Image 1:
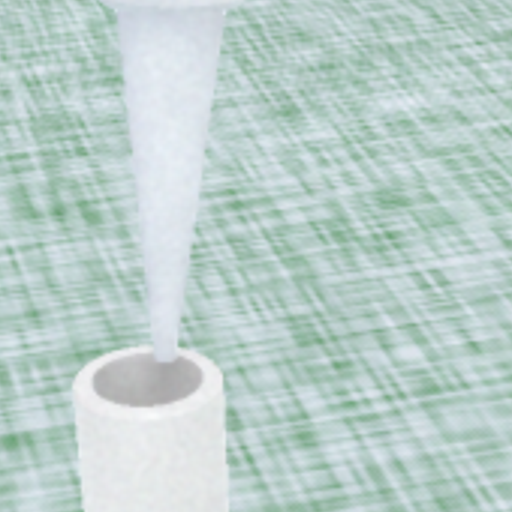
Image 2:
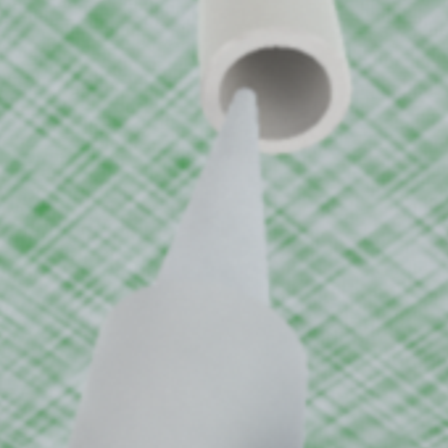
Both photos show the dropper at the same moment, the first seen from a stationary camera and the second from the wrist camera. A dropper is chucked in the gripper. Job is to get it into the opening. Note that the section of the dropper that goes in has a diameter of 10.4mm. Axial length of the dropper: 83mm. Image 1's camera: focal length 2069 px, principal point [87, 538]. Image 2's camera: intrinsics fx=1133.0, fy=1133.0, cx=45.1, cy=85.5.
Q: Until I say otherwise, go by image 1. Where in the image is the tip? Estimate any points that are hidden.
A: [165, 358]

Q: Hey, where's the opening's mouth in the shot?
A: [147, 379]

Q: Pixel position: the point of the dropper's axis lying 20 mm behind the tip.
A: [168, 167]

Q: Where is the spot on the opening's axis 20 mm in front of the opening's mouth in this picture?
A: [135, 195]

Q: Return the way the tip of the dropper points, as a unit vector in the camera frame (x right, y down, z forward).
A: [0.00, 0.89, 0.46]

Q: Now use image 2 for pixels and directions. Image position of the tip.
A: [245, 97]

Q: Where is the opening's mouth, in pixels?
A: [275, 94]

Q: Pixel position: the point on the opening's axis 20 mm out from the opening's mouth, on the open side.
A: [288, 215]

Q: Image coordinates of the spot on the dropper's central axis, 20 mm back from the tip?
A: [224, 218]

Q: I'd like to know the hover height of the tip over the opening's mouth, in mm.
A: 0.9

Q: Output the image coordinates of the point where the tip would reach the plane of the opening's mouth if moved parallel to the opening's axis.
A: [244, 92]

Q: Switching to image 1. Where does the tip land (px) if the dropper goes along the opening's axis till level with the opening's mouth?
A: [165, 366]

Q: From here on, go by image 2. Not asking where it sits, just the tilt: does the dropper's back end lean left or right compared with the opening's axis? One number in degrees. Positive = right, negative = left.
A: -7.0

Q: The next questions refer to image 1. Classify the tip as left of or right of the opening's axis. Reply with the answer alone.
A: right

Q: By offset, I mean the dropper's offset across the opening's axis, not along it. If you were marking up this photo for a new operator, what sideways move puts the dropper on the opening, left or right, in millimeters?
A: Left, 1.9 mm
